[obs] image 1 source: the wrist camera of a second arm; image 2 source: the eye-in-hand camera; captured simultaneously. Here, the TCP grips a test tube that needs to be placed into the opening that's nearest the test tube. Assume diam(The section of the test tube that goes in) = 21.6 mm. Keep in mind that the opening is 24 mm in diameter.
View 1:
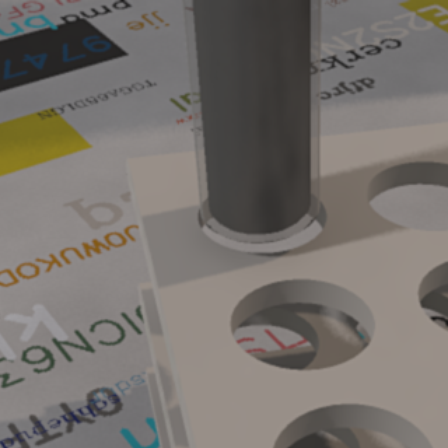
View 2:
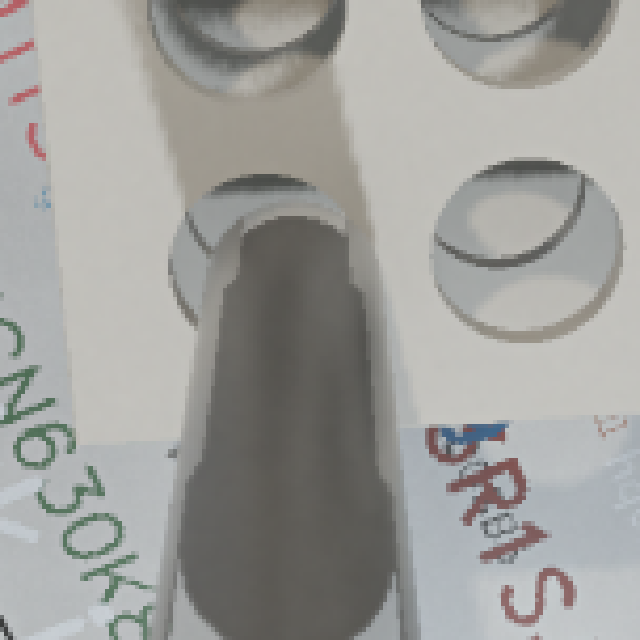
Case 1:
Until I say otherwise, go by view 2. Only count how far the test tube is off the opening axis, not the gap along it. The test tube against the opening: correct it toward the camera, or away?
toward the camera
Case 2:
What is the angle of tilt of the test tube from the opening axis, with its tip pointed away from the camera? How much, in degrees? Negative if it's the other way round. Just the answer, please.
-2
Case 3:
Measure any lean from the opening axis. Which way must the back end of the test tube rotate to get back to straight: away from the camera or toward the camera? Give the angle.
Toward the camera, 2°
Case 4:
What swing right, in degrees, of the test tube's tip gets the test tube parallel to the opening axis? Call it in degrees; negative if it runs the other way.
0
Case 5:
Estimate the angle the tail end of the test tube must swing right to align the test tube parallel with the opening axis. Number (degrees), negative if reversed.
0
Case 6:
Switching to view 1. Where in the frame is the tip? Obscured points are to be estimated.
(260, 212)
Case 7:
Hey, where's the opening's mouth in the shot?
(262, 215)
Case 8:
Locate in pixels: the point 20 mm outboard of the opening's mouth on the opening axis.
(263, 114)
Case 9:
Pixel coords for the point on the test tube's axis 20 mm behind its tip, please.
(255, 108)
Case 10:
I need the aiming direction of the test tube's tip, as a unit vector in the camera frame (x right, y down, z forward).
[0.06, 0.67, 0.74]
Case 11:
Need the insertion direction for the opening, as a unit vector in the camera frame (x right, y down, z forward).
[0.02, 0.67, 0.74]
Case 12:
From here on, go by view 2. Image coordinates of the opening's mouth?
(265, 267)
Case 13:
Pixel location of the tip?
(294, 282)
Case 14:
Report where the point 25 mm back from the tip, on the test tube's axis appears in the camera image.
(292, 364)
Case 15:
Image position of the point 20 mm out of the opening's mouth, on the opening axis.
(262, 322)
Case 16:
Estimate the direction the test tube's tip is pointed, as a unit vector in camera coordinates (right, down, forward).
[0.01, -0.31, 0.95]
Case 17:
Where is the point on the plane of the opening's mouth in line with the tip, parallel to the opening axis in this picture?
(294, 274)
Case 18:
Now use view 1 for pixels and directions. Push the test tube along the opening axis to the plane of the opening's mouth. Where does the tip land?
(259, 226)
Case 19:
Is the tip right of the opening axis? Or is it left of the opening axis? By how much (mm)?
0.4 mm left
